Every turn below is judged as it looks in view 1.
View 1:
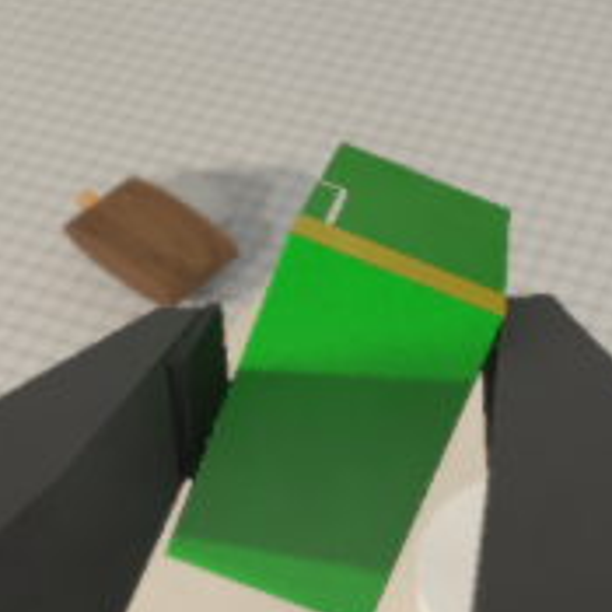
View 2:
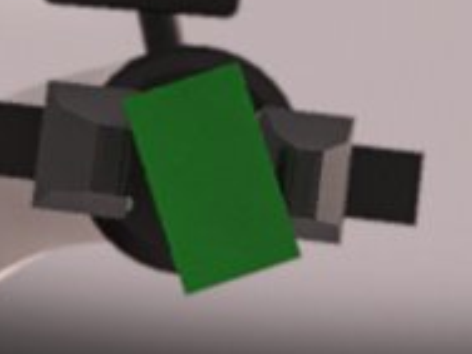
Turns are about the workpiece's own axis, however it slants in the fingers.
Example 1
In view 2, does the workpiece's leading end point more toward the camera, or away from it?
Toward

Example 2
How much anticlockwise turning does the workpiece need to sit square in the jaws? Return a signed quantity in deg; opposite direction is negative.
25
